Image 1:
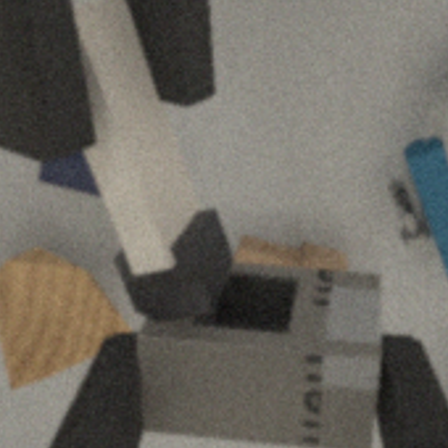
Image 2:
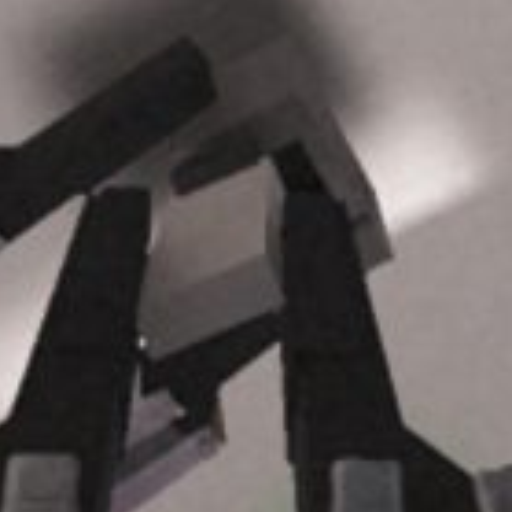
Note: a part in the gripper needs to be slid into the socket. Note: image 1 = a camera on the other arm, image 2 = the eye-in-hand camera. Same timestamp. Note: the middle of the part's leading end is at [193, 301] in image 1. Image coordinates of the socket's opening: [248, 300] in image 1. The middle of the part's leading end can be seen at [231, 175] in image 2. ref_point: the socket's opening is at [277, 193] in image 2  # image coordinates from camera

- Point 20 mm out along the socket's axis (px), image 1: [249, 213]
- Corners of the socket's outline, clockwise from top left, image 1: [215, 272], [297, 279], [286, 331], [195, 323]
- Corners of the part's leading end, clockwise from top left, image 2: [192, 160], [246, 136], [270, 190], [216, 213]
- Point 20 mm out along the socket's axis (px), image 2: [286, 263]
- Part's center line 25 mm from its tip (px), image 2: [223, 219]
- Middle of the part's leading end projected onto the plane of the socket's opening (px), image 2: [231, 167]
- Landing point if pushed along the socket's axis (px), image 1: [193, 311]
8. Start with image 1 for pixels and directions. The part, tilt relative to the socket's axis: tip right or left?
Right
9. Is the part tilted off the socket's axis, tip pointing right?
Yes
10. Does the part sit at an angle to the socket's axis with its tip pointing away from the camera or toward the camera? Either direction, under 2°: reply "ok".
Toward
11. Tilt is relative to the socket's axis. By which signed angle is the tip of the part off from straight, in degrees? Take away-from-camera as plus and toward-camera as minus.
-9.2°
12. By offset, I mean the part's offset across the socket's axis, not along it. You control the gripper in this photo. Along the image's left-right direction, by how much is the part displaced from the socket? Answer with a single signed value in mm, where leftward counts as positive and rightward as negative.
+11 mm
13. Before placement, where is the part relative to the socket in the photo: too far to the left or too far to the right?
It's too far to the left.
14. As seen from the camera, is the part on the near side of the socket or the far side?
near
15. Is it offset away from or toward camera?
Toward
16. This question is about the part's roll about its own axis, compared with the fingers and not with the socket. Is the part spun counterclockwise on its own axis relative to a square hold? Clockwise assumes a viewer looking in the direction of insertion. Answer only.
Yes
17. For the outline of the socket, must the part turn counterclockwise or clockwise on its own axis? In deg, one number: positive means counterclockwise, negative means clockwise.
3.7
